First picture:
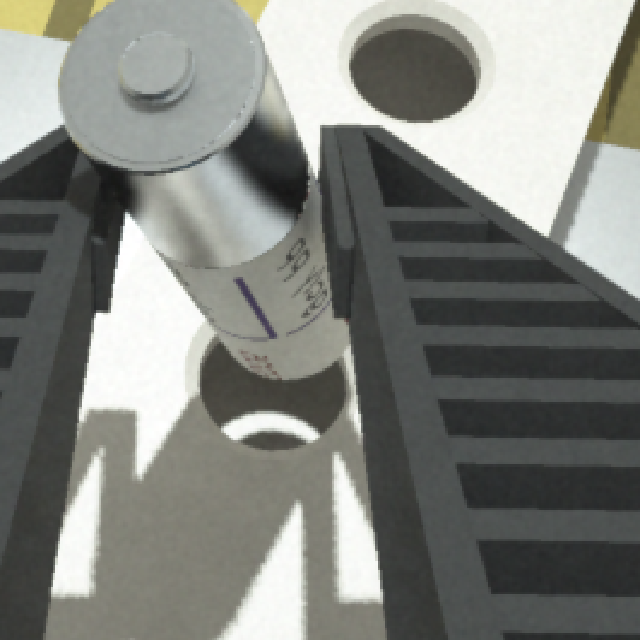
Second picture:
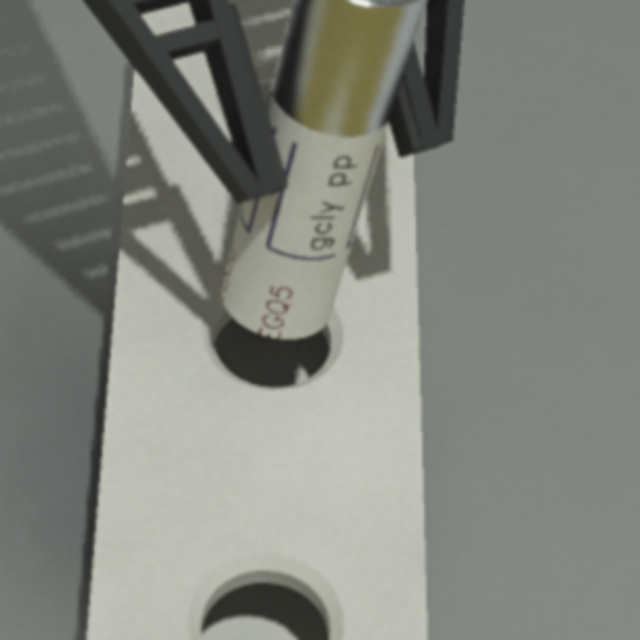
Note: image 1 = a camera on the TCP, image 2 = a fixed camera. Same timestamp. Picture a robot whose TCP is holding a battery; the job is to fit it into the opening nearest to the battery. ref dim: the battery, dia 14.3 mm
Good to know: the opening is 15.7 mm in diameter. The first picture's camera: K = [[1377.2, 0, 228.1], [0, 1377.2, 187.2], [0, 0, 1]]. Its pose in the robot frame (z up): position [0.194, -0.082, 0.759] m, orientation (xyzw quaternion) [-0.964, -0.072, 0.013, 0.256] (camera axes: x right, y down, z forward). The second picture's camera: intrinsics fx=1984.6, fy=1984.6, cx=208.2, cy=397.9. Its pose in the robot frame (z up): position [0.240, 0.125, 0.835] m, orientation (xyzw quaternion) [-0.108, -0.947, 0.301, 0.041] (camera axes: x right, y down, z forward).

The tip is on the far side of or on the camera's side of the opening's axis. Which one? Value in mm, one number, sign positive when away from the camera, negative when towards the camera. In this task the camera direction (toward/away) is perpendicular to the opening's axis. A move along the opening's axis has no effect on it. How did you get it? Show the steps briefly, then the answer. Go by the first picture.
The first picture: tip at (289, 310), opening at (273, 372)
The second picture: tip at (275, 302), opening at (273, 332)
Let g be the gap along the axis, d the offset away from the first picture's camera, and s the offset to the right in the first picture
s ≈ 0.8 mm
In the first picture it looks 6.3 mm out along the axis: 0.38 g + 0.93 d - 0.01 s = 6.3
In the second picture it looks 3.9 mm out along the axis: 0.61 g - 0.75 d - 0.25 s = 3.9
Solving: g = 10.0 mm, d = 2.7 mm
=> 2.7
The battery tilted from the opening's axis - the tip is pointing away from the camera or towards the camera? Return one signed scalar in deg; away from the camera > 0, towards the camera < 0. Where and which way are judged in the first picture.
8
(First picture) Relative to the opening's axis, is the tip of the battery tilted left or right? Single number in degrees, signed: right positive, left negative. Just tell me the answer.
12
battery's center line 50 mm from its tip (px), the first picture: (159, 73)
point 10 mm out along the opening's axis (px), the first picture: (278, 334)
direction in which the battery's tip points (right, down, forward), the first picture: [0.21, 0.39, 0.90]
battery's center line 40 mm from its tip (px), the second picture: (347, 41)
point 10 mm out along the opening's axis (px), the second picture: (276, 285)
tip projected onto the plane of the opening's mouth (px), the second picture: (272, 349)
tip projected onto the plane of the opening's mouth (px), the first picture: (284, 350)
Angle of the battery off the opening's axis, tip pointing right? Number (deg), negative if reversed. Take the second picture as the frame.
-9
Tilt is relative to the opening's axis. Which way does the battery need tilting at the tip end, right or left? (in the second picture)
Right
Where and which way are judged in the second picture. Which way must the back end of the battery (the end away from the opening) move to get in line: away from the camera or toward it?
Toward it
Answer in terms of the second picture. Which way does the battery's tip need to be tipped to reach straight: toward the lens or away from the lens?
Away from the lens, by 11°.
